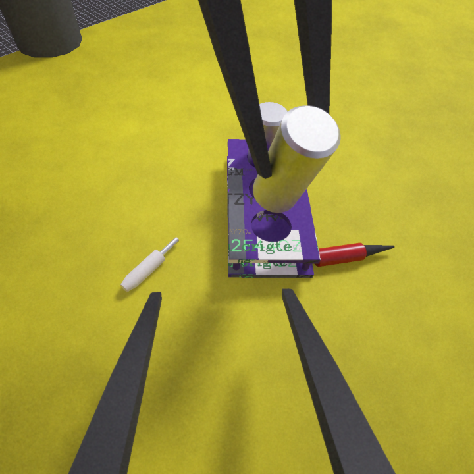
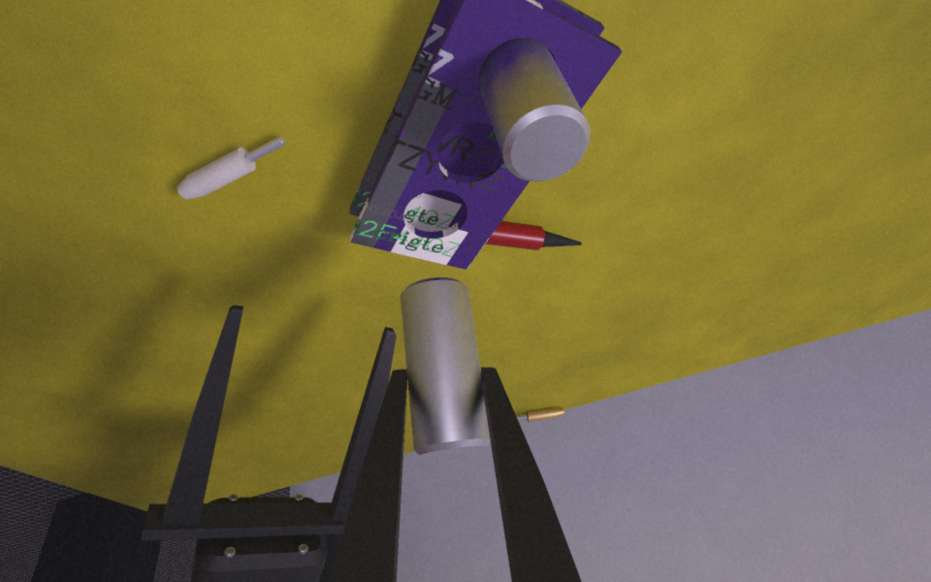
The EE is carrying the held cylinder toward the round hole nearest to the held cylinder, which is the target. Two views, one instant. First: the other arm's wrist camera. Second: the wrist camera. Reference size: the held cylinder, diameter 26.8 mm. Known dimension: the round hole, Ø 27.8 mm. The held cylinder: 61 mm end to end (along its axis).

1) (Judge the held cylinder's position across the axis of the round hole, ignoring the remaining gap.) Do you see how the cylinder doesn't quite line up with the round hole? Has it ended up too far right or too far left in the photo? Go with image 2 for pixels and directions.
It's ended up too far left.

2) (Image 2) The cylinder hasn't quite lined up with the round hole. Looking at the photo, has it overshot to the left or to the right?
It has overshot to the left.

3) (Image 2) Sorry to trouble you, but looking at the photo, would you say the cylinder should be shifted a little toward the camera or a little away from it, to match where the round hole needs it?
toward

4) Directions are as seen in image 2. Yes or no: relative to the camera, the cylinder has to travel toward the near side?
Yes

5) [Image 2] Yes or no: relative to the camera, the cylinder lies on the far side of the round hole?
Yes

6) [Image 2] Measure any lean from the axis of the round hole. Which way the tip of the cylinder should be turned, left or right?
It should be turned to the left.

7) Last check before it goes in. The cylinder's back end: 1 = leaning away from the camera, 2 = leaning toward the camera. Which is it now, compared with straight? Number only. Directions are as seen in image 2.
1

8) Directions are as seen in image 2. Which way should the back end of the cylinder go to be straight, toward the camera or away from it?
Toward the camera, by 16.9°.

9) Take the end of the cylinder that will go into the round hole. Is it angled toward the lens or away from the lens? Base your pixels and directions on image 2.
Toward the lens
